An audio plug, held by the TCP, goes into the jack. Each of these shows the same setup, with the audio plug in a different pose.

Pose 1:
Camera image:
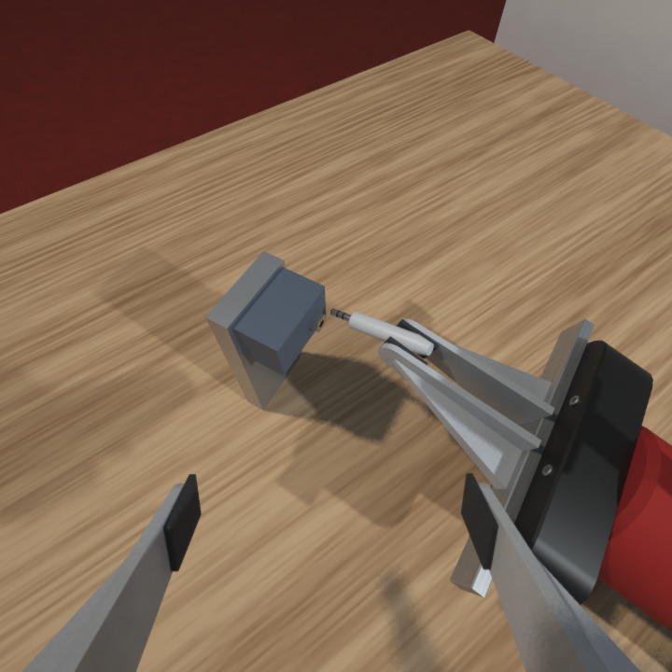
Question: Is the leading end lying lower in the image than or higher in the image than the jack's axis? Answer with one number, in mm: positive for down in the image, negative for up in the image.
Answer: -7.6
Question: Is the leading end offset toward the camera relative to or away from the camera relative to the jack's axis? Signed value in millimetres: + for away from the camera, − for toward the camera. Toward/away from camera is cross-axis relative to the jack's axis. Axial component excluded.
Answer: +4.5
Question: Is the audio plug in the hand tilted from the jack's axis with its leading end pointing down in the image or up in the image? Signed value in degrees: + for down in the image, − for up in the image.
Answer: +3.0

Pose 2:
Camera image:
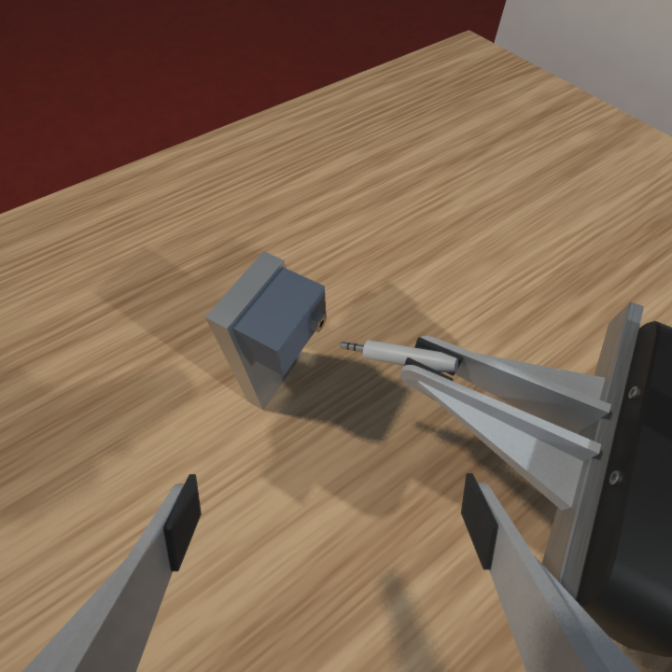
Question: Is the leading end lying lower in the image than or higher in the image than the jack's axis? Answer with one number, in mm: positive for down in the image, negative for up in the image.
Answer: +4.9
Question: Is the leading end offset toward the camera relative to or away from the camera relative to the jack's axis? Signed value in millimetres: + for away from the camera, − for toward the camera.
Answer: -2.5
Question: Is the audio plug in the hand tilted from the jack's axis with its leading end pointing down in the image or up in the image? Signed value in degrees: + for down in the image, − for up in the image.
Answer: +14.1
